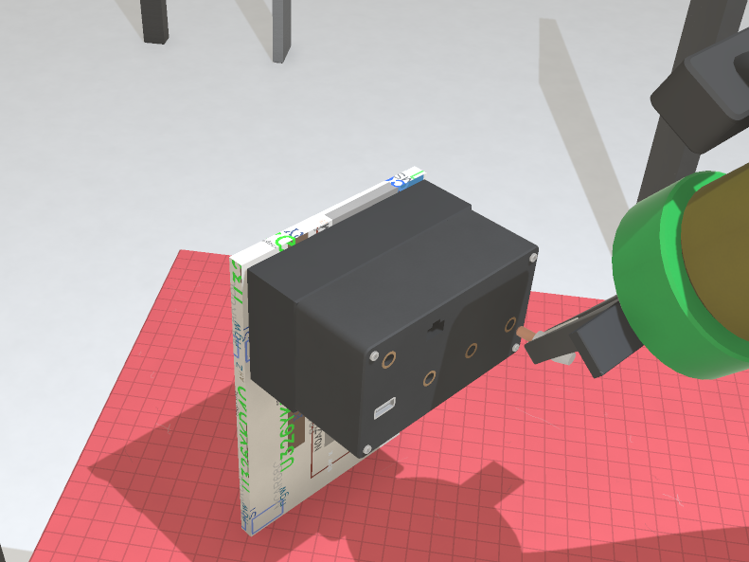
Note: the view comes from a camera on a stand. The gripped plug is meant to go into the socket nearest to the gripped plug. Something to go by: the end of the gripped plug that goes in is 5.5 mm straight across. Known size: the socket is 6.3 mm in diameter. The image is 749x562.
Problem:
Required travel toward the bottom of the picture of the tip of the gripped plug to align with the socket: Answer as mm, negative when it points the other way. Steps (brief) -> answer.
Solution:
Tip at (518, 329), socket at (510, 324)
Gap along the axis ≈ 5.3 mm
Pushed straight in, it lands at (510, 325)
Its miss has a component of 0.4 px toward the bottom of the picture
Scale that way ≈ 1.93 px/mm
Offset = 0.4 / 1.93 = 0.2 mm
Answer: -0.2
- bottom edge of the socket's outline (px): (507, 329)
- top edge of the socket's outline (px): (513, 319)
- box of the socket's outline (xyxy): [506, 319, 514, 329]
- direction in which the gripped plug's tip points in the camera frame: [-0.74, -0.46, 0.49]
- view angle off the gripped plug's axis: 69 degrees
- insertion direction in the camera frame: [-0.68, -0.49, 0.55]
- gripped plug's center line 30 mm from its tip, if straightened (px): (565, 358)
